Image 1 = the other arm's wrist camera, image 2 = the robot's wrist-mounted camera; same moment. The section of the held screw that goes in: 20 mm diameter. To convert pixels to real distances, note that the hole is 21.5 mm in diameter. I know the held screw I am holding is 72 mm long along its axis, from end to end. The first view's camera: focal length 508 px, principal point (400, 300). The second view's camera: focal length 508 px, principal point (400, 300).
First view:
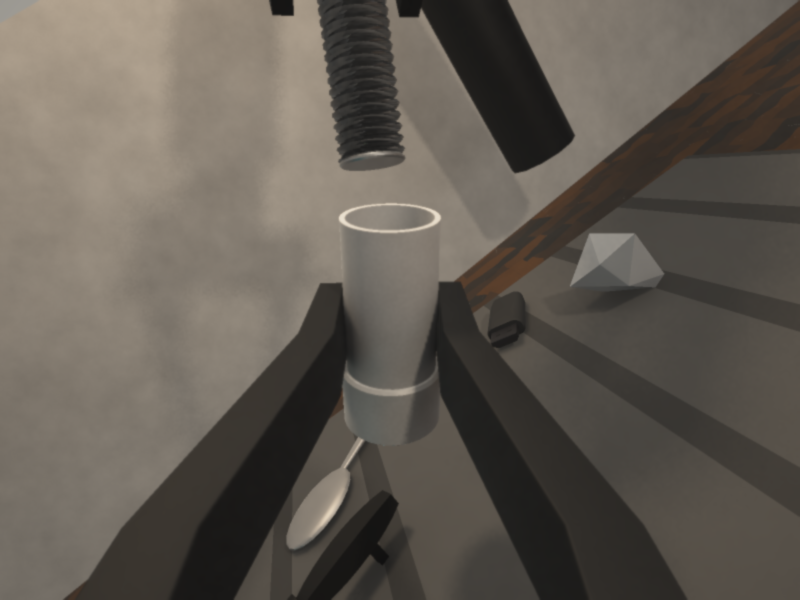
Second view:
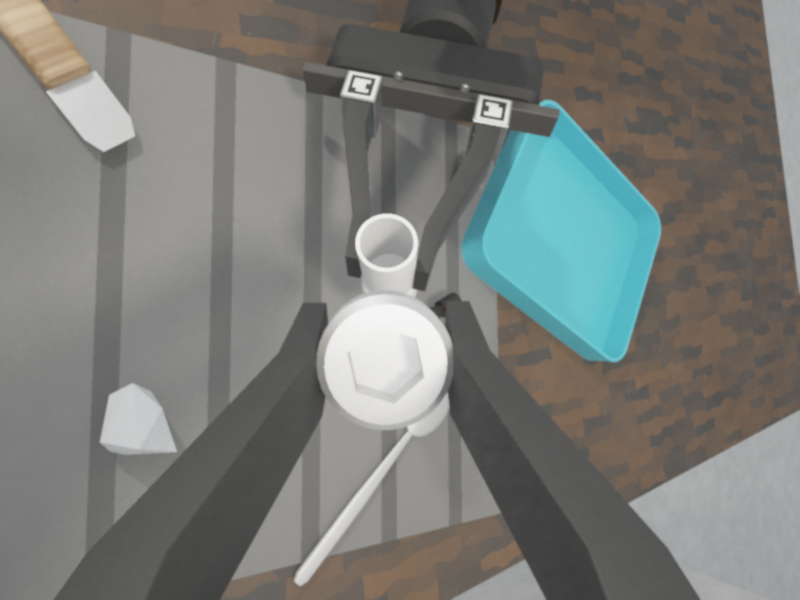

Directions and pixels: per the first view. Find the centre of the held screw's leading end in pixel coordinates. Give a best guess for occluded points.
(372, 164)
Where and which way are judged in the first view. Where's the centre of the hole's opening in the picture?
(389, 216)
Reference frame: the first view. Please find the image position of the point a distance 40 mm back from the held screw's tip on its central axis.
(354, 21)
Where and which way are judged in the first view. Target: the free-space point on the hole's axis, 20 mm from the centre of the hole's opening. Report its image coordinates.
(389, 128)
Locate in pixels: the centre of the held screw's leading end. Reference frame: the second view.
(382, 319)
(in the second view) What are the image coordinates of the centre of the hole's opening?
(386, 242)
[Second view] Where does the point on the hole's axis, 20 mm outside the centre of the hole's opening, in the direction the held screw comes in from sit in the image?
(385, 220)
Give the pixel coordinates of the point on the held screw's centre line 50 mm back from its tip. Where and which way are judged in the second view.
(384, 346)
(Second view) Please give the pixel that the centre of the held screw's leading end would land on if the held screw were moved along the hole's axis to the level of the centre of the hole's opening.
(382, 323)
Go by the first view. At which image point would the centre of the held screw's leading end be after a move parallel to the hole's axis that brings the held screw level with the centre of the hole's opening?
(373, 185)
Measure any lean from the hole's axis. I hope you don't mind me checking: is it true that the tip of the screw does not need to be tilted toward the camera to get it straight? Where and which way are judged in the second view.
No
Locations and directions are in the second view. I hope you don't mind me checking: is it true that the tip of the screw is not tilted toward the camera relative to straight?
Yes
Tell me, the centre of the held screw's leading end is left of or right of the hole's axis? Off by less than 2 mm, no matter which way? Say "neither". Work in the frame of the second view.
Left
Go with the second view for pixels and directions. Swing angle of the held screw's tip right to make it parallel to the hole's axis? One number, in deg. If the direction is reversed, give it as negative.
+1
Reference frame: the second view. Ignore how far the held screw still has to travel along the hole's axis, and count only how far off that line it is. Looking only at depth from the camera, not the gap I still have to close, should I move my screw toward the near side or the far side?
Toward the far side.
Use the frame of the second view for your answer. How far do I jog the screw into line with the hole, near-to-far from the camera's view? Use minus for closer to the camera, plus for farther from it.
+32 mm
